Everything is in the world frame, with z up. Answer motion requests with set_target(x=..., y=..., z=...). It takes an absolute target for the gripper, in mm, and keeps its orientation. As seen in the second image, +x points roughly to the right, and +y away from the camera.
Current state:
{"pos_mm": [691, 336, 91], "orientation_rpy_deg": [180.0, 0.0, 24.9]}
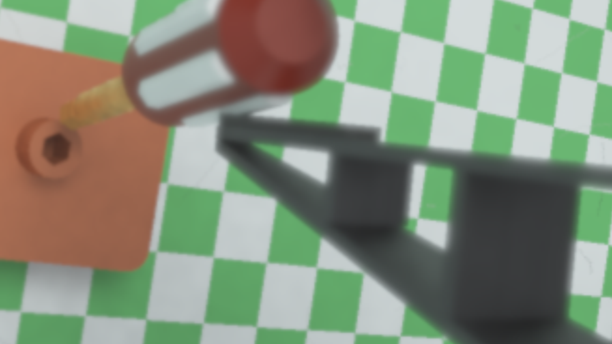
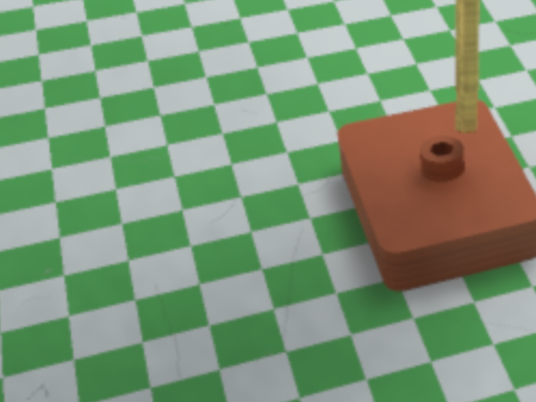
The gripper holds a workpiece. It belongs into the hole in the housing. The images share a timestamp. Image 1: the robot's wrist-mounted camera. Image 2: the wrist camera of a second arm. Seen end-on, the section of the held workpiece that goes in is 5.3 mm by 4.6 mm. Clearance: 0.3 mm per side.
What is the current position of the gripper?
[691, 336, 91]

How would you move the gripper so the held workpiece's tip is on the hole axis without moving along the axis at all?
set_target(x=685, y=334, z=91)

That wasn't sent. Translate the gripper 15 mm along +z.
set_target(x=691, y=336, z=106)
